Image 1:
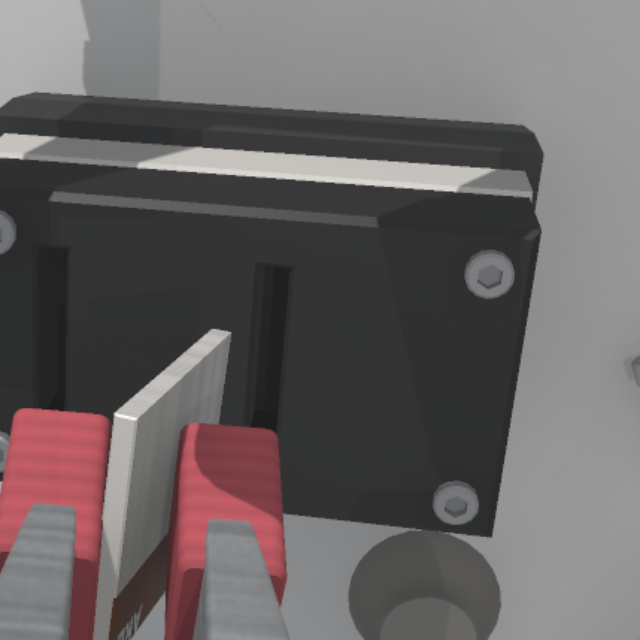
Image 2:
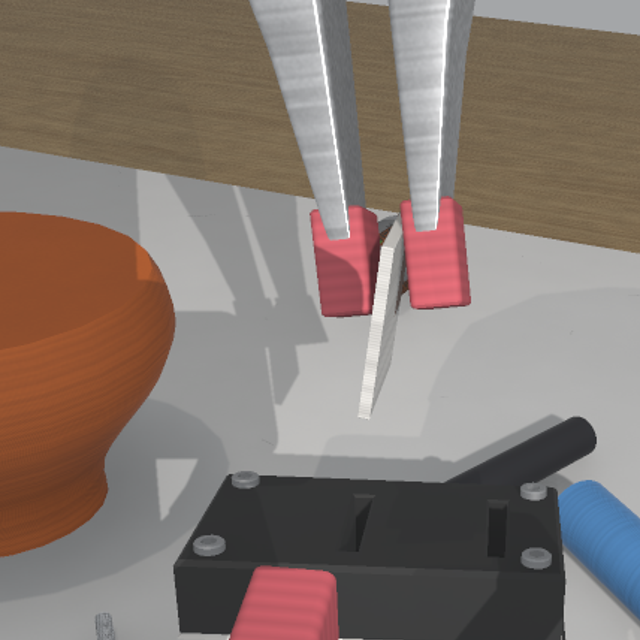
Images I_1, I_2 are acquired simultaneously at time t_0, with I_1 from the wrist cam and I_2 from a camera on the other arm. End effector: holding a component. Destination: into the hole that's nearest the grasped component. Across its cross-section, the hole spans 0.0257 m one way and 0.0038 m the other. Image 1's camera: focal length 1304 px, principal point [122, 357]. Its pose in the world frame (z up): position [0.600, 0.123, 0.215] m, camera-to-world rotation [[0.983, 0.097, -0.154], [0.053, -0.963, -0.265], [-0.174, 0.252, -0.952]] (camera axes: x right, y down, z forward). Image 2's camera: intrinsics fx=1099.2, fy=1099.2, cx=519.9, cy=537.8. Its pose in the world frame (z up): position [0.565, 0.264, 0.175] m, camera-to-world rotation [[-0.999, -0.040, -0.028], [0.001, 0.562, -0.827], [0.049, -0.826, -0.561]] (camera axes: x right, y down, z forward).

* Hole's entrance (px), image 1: [267, 362]
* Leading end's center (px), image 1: [207, 436]
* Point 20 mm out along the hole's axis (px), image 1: [253, 430]
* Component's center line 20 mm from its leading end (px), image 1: [152, 499]
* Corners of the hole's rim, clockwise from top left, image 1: [259, 267], [289, 269], [274, 453], [245, 450]
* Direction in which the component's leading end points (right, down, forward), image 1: [0.32, -0.24, 0.91]
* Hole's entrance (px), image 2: [356, 521]
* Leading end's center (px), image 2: [375, 390]
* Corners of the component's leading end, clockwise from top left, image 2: [380, 363], [390, 365], [369, 420], [357, 417]
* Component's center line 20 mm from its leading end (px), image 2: [389, 290]
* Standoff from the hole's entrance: 29.0 mm
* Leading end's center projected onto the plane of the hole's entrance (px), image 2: [376, 528]
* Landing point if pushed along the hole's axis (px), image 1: [234, 337]
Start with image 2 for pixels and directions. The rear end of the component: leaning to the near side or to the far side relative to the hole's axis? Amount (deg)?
8° to the near side
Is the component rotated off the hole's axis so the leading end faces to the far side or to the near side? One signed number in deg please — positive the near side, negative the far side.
-8
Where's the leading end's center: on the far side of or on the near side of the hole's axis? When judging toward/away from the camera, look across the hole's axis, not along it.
Near side
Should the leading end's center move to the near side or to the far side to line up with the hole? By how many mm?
3.6 mm to the far side
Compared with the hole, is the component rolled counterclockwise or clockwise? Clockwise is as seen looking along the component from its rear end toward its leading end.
Clockwise
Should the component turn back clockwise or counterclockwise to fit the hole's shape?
counterclockwise
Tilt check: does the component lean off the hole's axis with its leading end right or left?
Left
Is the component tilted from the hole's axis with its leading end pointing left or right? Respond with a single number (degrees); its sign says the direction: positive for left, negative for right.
8
